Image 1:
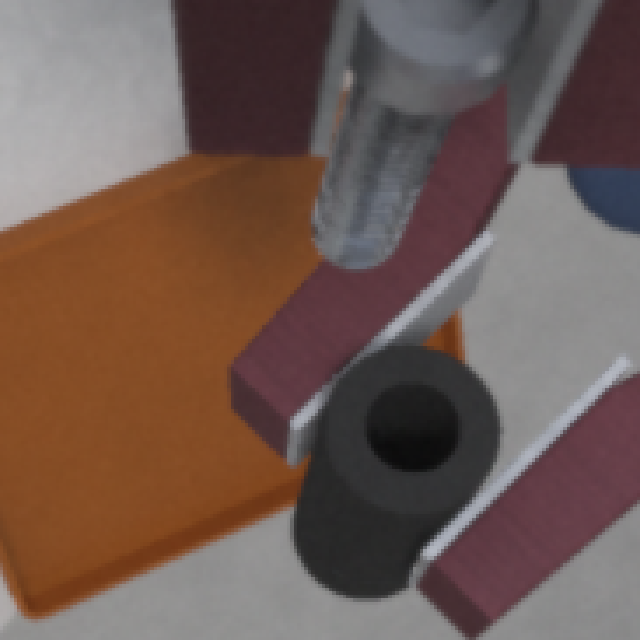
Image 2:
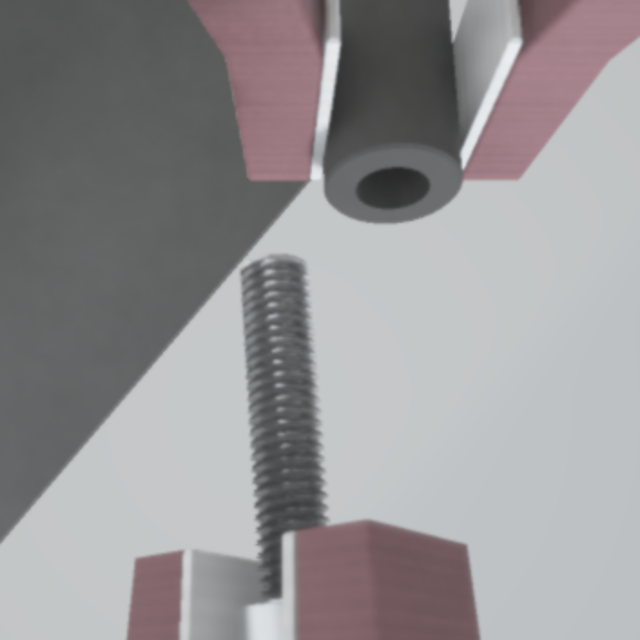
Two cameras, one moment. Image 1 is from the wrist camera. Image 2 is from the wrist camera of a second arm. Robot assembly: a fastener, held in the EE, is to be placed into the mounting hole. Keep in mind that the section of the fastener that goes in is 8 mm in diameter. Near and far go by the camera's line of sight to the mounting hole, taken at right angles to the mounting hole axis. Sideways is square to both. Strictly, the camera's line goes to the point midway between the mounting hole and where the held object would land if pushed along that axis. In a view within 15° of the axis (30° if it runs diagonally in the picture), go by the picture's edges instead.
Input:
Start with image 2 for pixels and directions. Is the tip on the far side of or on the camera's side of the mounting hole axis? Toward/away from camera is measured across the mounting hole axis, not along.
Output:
Camera's side

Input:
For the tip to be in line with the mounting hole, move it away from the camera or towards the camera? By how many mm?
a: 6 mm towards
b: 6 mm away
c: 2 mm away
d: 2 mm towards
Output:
b

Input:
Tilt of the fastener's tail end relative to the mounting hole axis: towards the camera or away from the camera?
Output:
Away

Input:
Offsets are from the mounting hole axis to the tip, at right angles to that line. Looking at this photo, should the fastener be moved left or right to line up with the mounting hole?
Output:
It should be moved right.

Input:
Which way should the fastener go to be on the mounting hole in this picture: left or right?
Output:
right

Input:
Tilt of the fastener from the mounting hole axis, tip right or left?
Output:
Left

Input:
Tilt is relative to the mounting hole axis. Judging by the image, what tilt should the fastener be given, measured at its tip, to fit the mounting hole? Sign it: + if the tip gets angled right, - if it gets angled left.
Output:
4°

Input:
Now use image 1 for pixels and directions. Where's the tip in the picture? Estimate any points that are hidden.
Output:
(355, 229)

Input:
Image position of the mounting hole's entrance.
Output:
(412, 427)

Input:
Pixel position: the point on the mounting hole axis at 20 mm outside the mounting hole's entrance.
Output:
(451, 346)

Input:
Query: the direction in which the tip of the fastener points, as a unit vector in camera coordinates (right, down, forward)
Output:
[-0.02, 0.13, 0.99]

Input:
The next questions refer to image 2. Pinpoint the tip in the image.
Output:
(274, 268)

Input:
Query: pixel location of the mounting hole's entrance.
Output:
(392, 189)

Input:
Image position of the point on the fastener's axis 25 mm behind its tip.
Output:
(290, 489)

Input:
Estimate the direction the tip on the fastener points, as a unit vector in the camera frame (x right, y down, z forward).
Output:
[-0.06, -0.96, 0.27]

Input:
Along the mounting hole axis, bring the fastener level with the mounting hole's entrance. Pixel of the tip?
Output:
(275, 165)

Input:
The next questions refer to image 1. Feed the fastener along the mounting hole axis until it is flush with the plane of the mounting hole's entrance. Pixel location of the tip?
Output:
(337, 293)

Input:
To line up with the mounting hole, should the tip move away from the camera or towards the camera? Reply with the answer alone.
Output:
Towards
